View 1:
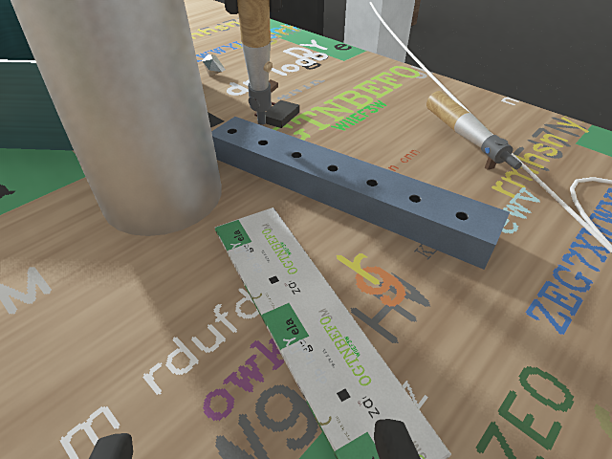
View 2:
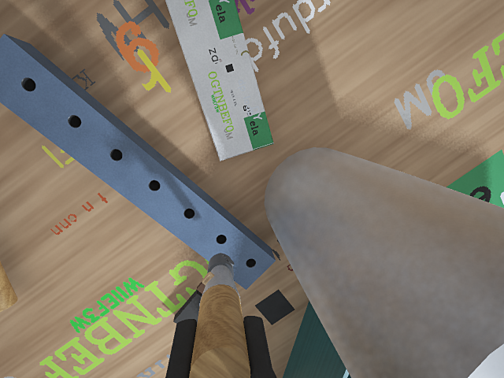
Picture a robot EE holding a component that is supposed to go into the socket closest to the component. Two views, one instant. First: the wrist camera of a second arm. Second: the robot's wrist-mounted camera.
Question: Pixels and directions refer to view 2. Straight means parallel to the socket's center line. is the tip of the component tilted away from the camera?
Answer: yes
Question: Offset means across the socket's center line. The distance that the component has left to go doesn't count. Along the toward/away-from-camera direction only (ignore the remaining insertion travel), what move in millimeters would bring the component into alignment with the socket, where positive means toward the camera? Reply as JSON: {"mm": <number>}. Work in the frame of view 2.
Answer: {"mm": 5.6}
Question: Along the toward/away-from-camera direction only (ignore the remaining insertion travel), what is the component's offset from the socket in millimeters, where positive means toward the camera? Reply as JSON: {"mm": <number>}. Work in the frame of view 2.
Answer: {"mm": -5.6}
